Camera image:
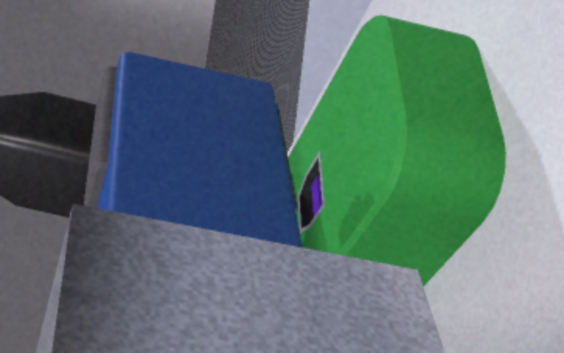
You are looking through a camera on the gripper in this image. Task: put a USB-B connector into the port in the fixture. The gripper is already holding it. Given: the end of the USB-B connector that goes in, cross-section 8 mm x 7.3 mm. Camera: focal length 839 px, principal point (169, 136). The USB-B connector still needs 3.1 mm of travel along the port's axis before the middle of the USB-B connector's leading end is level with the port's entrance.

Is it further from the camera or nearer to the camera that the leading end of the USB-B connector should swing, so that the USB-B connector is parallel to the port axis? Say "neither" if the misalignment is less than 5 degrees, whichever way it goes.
neither

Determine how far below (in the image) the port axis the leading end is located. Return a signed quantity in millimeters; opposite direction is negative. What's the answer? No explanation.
2.5

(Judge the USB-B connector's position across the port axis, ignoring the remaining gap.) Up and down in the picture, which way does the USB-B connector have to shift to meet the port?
Up

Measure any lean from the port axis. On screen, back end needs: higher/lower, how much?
Lower, 2°

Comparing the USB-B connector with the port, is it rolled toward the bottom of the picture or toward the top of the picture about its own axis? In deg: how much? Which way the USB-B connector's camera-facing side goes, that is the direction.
Up, 13 degrees
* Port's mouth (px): (310, 196)
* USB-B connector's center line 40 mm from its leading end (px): (15, 144)
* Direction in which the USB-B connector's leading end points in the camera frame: [0.96, 0.24, 0.15]
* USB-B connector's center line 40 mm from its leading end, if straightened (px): (12, 154)
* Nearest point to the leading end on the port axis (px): (290, 192)
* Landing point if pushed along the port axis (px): (307, 213)
